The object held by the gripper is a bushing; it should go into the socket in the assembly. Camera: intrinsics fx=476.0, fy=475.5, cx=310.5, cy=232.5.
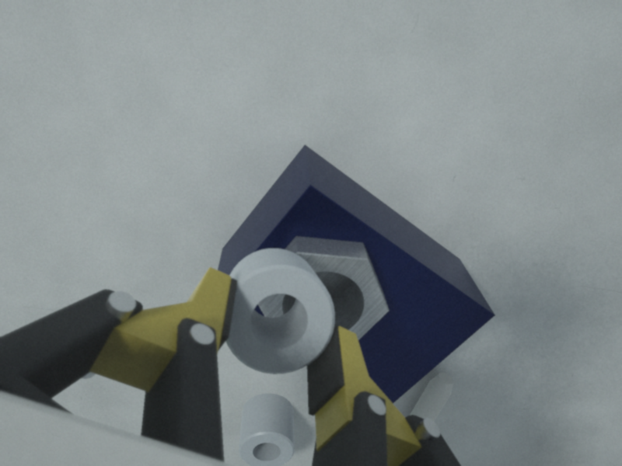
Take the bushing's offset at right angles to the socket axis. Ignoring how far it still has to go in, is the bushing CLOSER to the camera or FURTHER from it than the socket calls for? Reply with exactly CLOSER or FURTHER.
CLOSER

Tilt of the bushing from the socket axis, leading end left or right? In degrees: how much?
Left, 6 degrees

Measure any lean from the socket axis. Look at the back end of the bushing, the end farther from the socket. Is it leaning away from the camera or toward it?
Toward it

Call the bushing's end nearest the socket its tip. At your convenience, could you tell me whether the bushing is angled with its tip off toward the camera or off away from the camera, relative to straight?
Away

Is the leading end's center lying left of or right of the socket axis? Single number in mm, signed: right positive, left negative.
-15
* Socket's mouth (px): (323, 306)
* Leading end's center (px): (272, 294)
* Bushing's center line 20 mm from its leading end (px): (278, 316)
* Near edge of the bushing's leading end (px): (268, 248)
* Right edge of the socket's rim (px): (364, 303)
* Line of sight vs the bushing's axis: 15 degrees
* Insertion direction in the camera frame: [-0.05, -0.48, 0.88]
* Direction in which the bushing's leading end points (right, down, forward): [-0.14, -0.13, 0.98]
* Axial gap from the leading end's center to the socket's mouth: 14 mm
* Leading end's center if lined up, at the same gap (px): (327, 335)
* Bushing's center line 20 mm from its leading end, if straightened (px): (271, 342)
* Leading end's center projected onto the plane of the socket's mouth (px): (273, 267)
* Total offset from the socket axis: 22 mm
